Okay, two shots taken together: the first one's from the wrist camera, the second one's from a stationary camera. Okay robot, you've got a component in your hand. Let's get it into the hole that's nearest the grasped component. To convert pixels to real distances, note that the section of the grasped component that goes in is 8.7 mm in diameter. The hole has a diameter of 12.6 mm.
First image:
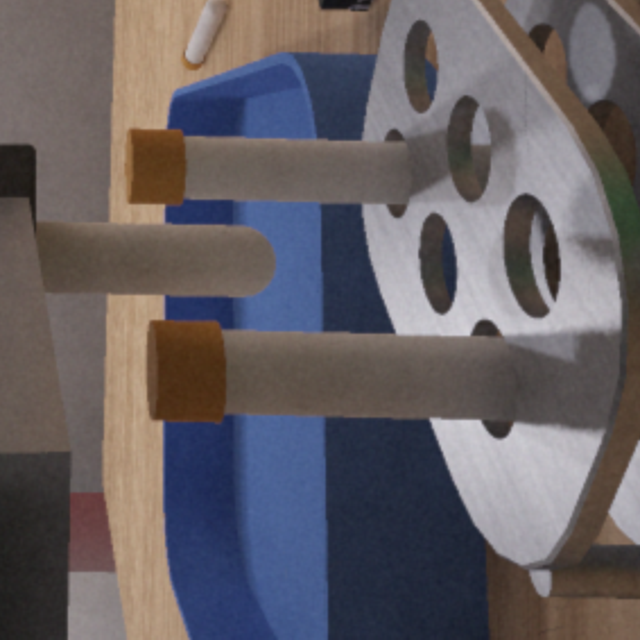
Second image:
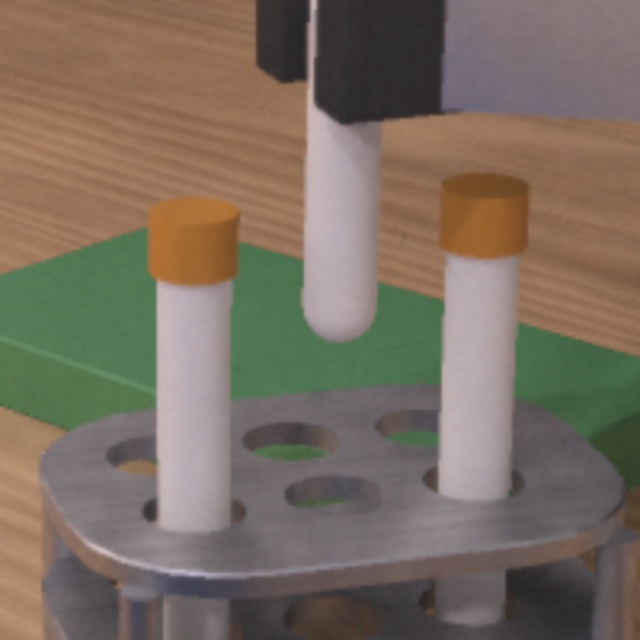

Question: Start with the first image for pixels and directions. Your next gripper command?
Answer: It's lined up and straight, so guide it straight in.
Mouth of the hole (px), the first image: (437, 263)
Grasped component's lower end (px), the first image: (274, 261)
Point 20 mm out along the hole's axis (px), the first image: (281, 259)
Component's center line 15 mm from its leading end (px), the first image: (157, 259)
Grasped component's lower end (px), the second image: (338, 339)
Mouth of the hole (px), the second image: (335, 495)
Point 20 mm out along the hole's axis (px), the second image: (338, 342)
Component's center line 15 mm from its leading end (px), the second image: (342, 219)
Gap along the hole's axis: 21 mm
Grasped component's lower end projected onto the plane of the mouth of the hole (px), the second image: (335, 498)
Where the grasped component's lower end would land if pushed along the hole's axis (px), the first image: (435, 265)
